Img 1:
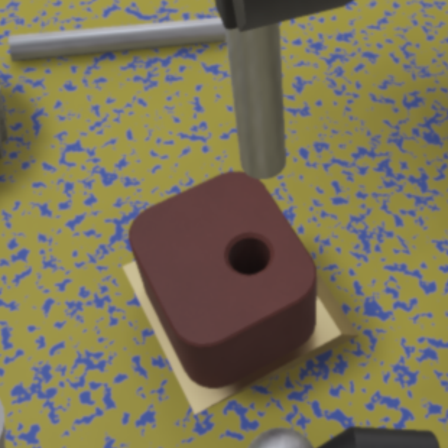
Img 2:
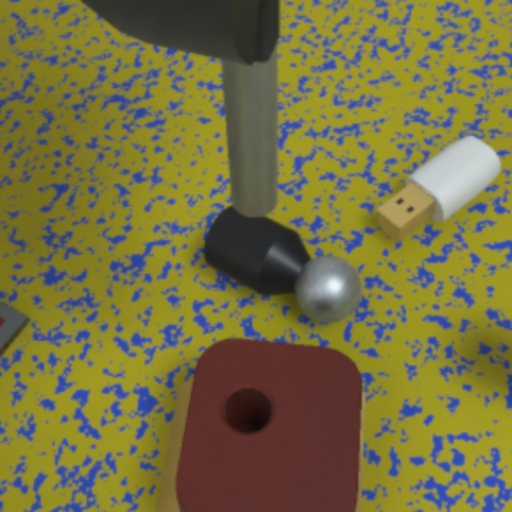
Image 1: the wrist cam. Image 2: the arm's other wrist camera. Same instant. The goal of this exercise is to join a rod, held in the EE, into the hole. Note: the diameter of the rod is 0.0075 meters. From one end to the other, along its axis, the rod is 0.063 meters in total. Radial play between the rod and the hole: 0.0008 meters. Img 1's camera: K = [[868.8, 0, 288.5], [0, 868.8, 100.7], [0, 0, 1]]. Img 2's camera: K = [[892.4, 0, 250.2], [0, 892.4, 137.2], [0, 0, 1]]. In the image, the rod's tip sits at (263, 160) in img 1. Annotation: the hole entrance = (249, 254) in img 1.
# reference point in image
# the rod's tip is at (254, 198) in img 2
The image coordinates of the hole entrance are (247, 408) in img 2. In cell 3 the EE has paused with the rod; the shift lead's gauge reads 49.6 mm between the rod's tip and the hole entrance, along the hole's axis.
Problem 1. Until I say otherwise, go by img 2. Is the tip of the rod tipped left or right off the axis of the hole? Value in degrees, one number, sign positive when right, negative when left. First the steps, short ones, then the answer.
Tip at (254, 198)
20 mm back along its center line: (251, 113)
If it were straight, that would be at (252, 111)
The difference has a component of 1.6 px left
At about 7.09 px/mm, that's 1.6 / 7.09 = 0.2 mm
Its rear end leans asin(0.2 / 20) = 1° that way, so its tip points right
=> 1
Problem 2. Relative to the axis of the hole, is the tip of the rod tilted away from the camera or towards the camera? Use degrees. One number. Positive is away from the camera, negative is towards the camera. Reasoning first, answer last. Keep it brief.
If it were straight, the rod would be seen about 38° from end-on
It's seen about 37° from end-on
Its rear end leans 38 - 37 = 1° towards the camera, so its tip points away from the camera
=> 1
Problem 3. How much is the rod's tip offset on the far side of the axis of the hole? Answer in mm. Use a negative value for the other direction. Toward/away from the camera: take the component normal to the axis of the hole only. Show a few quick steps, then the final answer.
Img 2: tip at (254, 198), hole at (247, 408)
Img 1: tip at (263, 160), hole at (249, 254)
Let g be the gap along the axis, d the offset away from img 2's camera, and s the offset to the right in img 2
s ≈ 2.3 mm
In img 2 it looks 31.6 mm out along the axis: 0.42 g + 0.91 d - 0.01 s = 31.6
In img 1 it looks 14.5 mm out along the axis: 0.49 g - 0.75 d - 0.44 s = 14.5
Solving: g = 49.7 mm, d = 11.8 mm
=> 11.8
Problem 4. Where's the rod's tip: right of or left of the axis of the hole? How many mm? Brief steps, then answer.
Tip at (254, 198), hole at (247, 408)
Gap along the axis ≈ 49.6 mm
Pushed straight in, it lands at (257, 350)
Its miss has a component of 11.6 px right
Scale that way ≈ 5.13 px/mm
Offset = 11.6 / 5.13 = 2.3 mm
=> Right, 2.3 mm
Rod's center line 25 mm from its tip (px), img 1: (254, 54)
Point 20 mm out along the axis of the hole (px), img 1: (243, 203)
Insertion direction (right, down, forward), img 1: [0.02, 0.63, 0.77]
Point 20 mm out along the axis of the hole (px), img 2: (245, 357)
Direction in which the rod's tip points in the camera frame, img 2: [0.03, 0.65, 0.76]
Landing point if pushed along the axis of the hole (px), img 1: (274, 300)
